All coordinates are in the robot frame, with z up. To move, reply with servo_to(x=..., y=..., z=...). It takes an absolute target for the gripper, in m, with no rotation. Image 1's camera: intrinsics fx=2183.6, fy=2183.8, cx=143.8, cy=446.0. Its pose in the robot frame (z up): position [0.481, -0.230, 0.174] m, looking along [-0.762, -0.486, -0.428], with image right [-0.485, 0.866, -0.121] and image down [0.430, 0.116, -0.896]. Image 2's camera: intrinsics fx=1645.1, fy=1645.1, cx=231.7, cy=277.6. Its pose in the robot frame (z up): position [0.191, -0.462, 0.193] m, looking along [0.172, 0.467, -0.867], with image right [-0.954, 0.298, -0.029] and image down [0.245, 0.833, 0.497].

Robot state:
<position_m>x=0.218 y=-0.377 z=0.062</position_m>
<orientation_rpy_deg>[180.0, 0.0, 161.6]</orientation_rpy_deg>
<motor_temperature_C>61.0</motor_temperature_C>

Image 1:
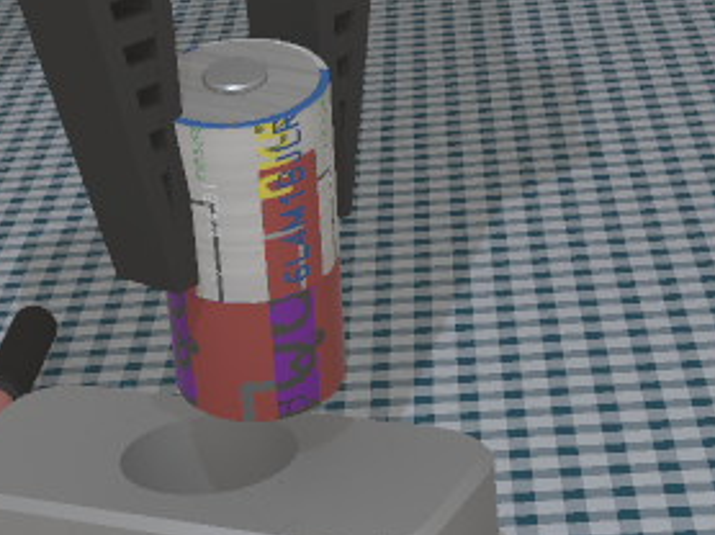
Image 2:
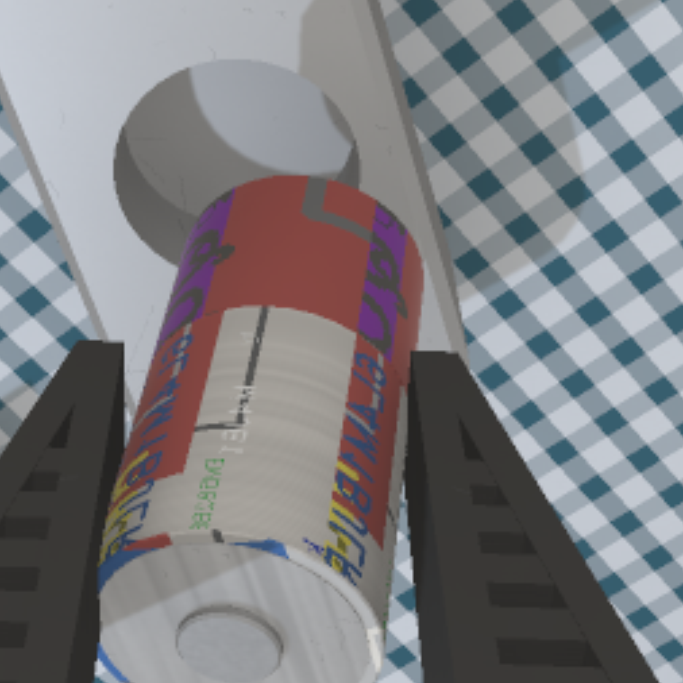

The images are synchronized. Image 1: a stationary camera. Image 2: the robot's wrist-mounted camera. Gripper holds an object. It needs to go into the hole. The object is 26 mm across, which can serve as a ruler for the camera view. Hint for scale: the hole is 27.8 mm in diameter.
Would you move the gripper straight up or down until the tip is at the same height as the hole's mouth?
servo_to(x=0.218, y=-0.377, z=0.050)
